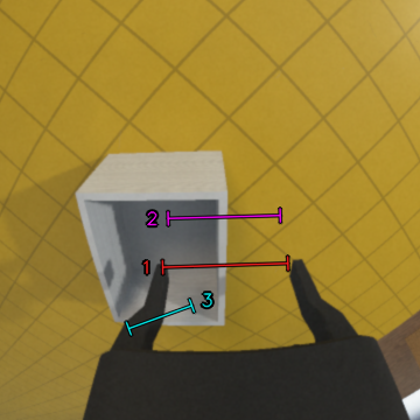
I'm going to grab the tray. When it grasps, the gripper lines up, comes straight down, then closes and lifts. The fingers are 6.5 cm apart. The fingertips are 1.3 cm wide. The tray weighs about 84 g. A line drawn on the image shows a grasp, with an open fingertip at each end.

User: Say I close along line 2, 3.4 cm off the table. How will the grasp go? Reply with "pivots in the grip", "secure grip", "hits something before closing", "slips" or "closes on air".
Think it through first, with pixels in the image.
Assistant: Open fingertips: (168, 218) and (280, 215)
Way in: clear.
The fingers overlap it by 2.2 cm from their tips.
Width at the pads: 0.3 cm
Once gripped, the pads press on it head-on.
Weight: about 84 g
Center of mass: (165, 237), 4.1 cm horizontally from the middle of where it's gripped
The pads can hold that.
Answer: secure grip
